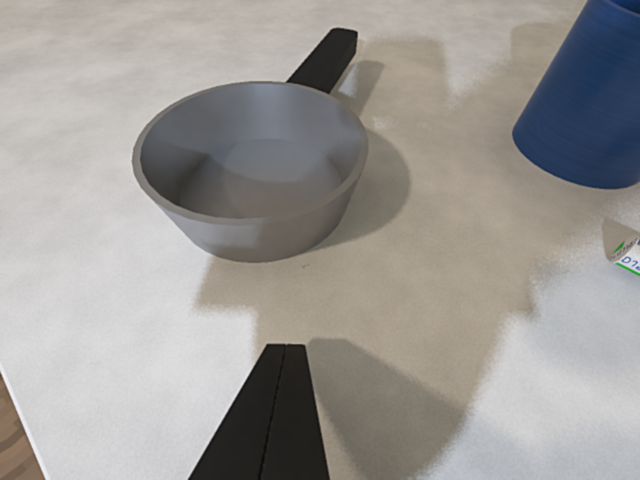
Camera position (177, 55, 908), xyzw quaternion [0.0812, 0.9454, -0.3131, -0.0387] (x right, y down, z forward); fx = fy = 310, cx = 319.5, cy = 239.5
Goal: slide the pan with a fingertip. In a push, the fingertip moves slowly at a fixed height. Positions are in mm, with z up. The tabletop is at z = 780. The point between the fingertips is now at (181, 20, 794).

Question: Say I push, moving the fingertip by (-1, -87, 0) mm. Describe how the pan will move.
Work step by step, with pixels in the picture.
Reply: The push goes from (286, 352) to (270, 185).
In the picture, it goes mostly up.
The center of mass is at (268, 162).
The push's line passes through the center of mass.
Pushing up, through the center of mass, slides it with almost no turn.
Answer: It slides along with almost no turn.
